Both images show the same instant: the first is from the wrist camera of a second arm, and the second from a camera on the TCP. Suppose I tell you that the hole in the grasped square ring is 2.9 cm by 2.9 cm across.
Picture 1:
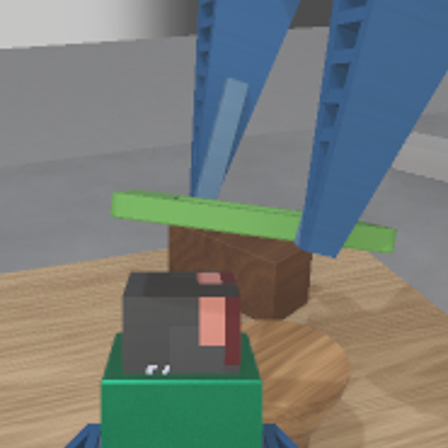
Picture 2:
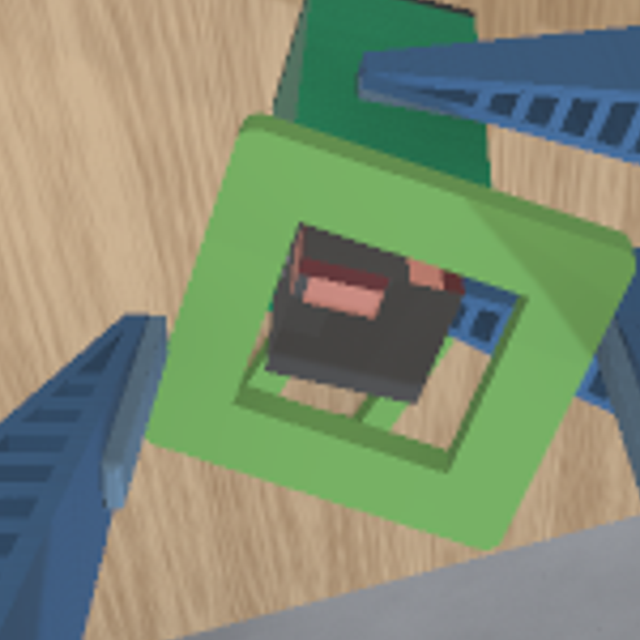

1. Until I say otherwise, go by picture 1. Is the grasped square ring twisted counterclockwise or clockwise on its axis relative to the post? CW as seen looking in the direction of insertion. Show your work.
Across its leading end, its midline runs from (124, 211) to (363, 242)
Matched to the post, that would run from (123, 211) to (362, 242)
So it's rolled about 2° clockwise
Answer: Clockwise
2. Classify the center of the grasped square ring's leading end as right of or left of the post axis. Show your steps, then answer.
Leading end at (243, 226), post at (181, 283)
Gap along the axis ≈ 11.5 mm
Pushed straight on, it lands at (242, 282)
Its miss has a component of 61.2 px right
Scale that way ≈ 4.85 px/mm
Offset = 61.2 / 4.85 = 12.6 mm
Answer: Right
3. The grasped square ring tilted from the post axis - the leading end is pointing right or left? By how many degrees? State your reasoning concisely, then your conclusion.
Leading end at (243, 226)
10 mm back along its center line: (250, 178)
If it were straight, that would be at (244, 177)
The difference has a component of 6.1 px right
At about 4.93 px/mm, that's 6.1 / 4.93 = 1.2 mm
Its tail end leans asin(1.2 / 10) = 7° that way, so its leading end points left
Answer: Left, 7°
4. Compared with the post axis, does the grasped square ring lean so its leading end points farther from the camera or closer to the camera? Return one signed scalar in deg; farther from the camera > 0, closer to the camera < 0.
-5
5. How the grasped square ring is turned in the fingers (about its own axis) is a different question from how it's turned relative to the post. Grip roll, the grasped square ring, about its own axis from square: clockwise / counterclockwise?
Clockwise
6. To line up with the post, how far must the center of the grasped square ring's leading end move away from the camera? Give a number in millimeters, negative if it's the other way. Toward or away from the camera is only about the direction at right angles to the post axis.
-1.6
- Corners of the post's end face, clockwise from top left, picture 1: (130, 271), (232, 271), (241, 297), (122, 297)
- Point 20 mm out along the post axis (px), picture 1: (181, 185)
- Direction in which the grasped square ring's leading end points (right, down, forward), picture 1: [-0.13, 0.99, 0.06]
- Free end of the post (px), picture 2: (362, 334)
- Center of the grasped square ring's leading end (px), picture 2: (378, 331)
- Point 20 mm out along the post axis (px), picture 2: (357, 453)
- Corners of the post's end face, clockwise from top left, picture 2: (303, 257), (464, 294), (416, 405), (264, 371)
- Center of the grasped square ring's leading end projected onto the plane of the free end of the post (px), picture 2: (379, 267)
